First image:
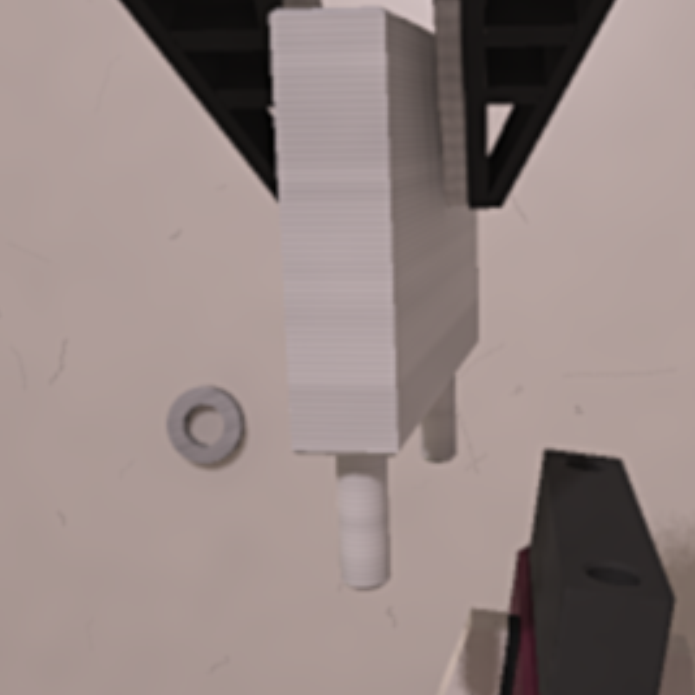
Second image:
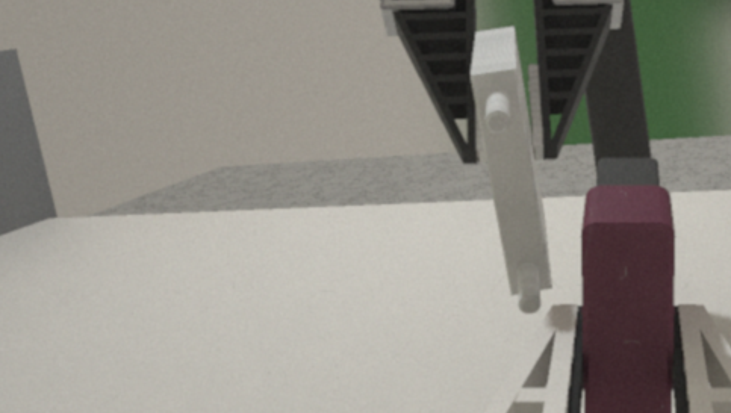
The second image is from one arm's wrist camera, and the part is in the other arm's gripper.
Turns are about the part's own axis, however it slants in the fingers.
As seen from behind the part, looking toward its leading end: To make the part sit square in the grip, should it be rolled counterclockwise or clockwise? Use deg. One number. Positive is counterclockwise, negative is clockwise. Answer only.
6.5
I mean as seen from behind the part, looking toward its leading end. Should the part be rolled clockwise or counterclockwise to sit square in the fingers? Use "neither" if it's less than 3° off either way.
counterclockwise
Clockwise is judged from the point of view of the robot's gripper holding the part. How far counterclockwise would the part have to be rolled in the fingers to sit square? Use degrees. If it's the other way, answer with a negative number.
6.5
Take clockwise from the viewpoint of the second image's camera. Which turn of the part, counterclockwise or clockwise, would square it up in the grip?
clockwise
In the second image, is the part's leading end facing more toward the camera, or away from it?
toward
